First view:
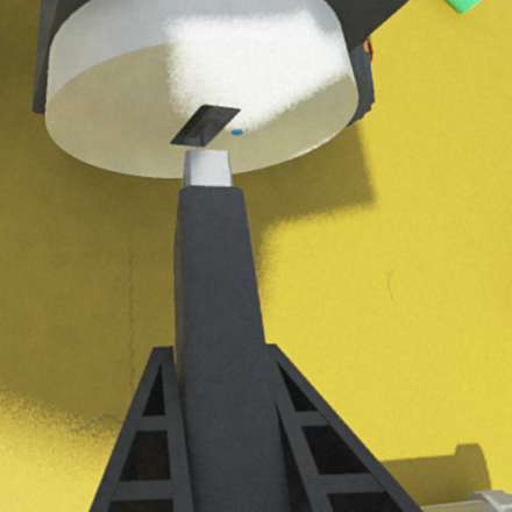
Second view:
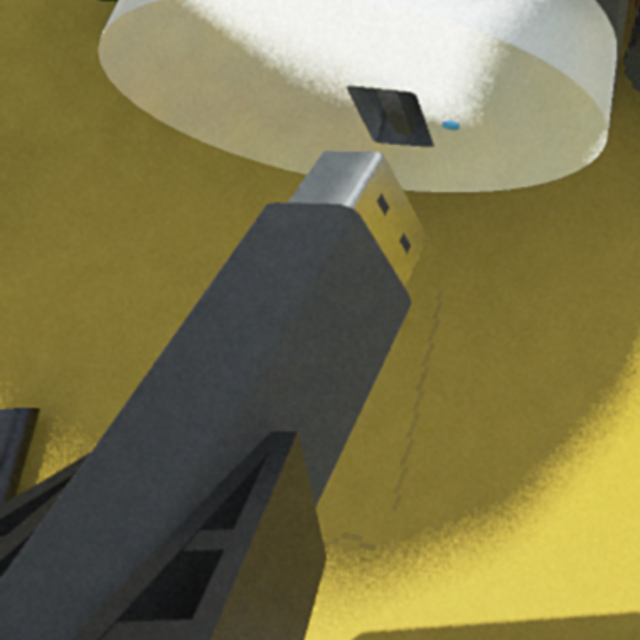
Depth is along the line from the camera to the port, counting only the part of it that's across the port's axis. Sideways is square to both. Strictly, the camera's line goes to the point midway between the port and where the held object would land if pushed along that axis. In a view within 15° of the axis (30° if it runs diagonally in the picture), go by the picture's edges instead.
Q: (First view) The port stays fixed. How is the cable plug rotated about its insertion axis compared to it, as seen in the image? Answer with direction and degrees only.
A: counterclockwise 16 degrees

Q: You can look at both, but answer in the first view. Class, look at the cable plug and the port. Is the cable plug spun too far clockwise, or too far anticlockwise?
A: anticlockwise

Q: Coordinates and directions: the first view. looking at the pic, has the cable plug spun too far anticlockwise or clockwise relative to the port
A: anticlockwise

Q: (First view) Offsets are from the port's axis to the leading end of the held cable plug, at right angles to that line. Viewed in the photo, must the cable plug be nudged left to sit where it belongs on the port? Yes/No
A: No

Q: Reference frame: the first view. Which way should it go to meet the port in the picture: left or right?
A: Right

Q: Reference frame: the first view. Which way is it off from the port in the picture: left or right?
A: Left

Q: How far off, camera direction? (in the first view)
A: 2 mm too far from the camera.

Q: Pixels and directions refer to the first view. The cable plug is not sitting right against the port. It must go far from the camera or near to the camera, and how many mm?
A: Near to the camera, by 2 mm.

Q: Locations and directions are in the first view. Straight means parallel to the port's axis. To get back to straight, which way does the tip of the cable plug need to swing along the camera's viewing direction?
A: Toward the camera

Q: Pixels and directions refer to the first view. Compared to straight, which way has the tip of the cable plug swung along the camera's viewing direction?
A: Away from the camera

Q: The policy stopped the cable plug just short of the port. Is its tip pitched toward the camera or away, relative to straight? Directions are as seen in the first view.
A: Its tip is pitched away from the camera.
